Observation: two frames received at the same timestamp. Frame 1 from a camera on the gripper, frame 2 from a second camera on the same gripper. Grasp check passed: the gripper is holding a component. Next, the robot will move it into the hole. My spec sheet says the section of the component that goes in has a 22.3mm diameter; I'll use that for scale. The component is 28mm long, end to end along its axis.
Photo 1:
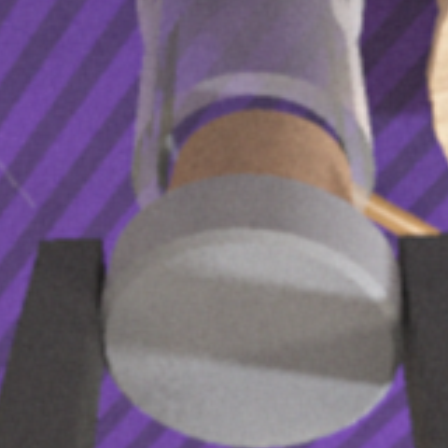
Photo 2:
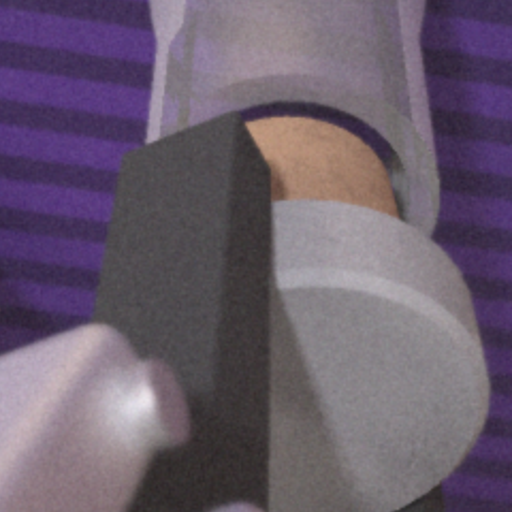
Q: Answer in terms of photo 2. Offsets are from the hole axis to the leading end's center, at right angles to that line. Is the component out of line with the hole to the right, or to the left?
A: left
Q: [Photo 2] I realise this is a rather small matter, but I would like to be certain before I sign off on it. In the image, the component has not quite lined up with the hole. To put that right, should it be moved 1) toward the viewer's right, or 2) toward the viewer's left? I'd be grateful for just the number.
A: 1
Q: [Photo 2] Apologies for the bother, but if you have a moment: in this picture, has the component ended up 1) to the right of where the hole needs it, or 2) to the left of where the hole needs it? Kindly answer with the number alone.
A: 2
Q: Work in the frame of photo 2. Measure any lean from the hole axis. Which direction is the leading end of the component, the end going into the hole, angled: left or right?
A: left
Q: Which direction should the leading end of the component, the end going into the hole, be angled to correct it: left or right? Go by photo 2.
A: right
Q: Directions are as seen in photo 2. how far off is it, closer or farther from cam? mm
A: closer, 1 mm
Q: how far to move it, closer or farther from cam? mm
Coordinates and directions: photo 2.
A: farther, 1 mm
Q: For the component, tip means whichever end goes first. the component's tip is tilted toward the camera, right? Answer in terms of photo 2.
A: yes
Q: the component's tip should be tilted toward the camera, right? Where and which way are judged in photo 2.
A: no
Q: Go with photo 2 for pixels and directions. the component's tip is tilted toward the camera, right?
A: yes
